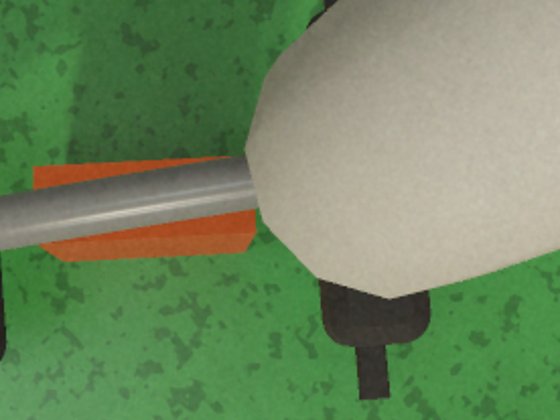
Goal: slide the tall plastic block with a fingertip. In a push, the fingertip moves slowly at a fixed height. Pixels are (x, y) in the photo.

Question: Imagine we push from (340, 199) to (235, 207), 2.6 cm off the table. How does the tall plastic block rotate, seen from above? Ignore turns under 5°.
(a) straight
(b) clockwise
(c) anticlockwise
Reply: a
